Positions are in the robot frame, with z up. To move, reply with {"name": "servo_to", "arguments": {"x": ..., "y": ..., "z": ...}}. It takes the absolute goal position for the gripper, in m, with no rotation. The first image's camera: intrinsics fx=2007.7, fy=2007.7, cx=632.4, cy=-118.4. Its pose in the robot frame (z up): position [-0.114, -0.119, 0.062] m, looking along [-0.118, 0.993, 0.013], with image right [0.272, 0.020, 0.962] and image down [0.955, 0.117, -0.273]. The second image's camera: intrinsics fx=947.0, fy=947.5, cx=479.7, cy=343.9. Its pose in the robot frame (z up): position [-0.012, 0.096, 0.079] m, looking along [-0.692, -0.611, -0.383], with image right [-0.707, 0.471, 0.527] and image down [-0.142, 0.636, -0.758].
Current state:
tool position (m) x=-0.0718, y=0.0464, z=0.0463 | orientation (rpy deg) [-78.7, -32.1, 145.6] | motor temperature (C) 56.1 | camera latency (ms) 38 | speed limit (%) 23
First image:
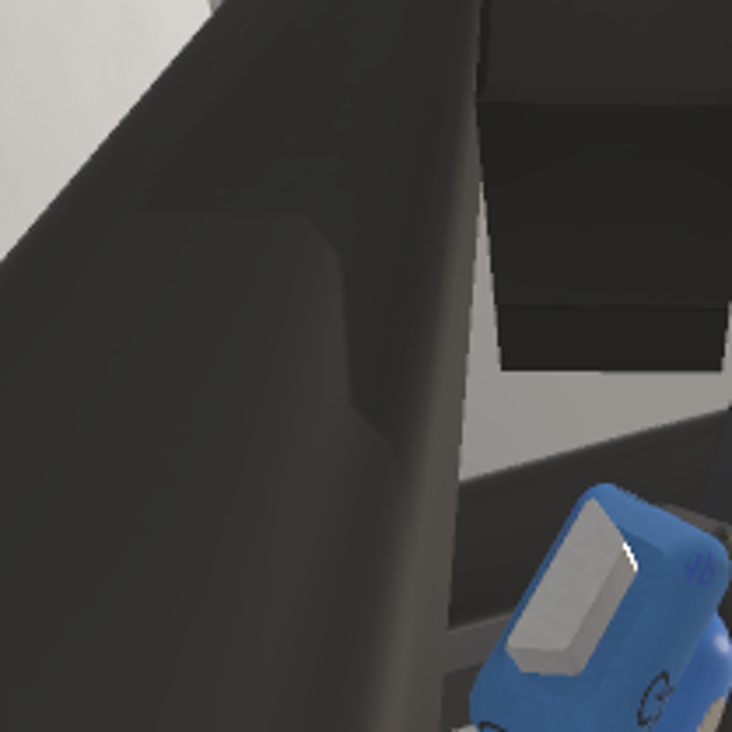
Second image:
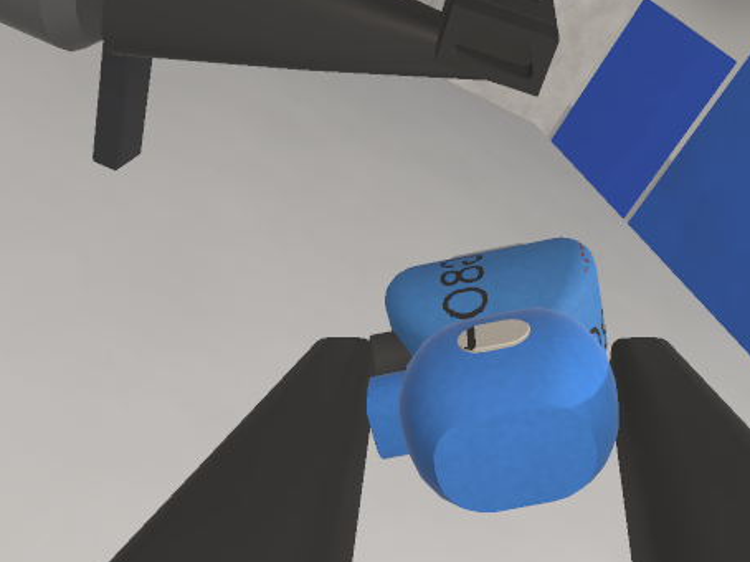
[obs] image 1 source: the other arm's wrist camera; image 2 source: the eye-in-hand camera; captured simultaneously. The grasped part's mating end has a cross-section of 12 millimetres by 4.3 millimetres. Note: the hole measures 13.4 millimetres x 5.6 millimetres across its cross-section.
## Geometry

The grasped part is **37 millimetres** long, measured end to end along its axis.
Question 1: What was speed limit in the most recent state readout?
23%

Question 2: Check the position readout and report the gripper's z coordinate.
0.0463

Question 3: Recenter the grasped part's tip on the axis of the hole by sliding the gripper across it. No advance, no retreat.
{"name": "servo_to", "arguments": {"x": -0.0711, "y": 0.0465, "z": 0.0488}}
